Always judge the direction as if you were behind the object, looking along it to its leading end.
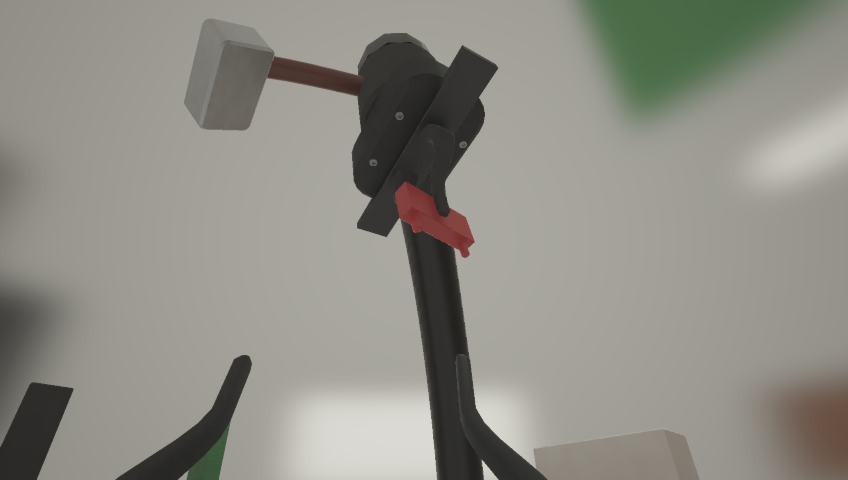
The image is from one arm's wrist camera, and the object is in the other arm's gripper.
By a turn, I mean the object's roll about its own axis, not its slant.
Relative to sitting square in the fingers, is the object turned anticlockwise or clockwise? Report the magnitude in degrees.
anticlockwise, 11°

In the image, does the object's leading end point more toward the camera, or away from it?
toward
